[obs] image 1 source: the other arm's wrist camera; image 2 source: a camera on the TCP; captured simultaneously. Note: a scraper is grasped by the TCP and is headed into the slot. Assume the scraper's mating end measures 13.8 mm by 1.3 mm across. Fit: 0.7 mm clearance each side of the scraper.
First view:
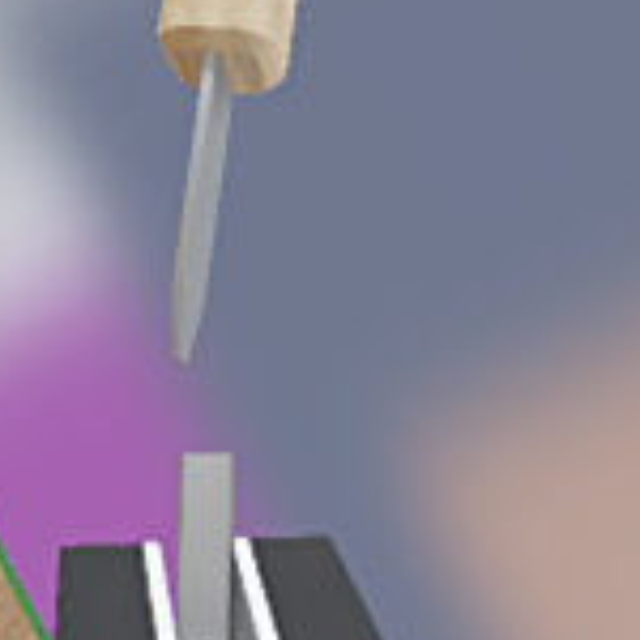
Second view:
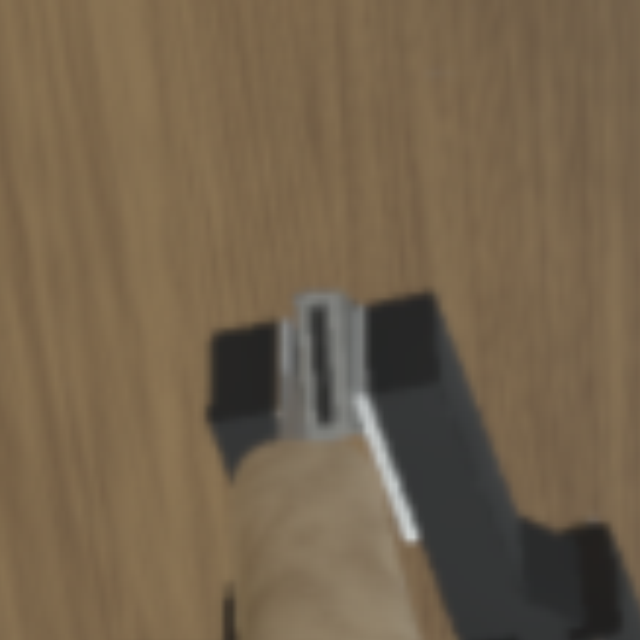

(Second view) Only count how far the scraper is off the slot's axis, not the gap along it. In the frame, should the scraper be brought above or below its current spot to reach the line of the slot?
Above
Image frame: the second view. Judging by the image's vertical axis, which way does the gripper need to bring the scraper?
Up
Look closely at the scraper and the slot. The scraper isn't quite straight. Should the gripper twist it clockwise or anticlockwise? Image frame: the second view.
anticlockwise
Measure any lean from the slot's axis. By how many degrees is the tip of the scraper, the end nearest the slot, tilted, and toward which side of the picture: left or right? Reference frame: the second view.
8.5° to the left
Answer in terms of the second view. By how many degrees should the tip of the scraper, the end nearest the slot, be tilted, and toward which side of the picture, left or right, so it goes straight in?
8.5° to the right
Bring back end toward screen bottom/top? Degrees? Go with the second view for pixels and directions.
Toward screen top, 19.6°
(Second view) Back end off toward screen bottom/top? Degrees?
Toward screen bottom, 19.6°
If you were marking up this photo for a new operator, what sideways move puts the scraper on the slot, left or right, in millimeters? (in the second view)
Right, 3.4 mm
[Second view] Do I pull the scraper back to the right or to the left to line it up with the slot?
right
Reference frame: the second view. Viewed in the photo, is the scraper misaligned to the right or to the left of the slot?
Left
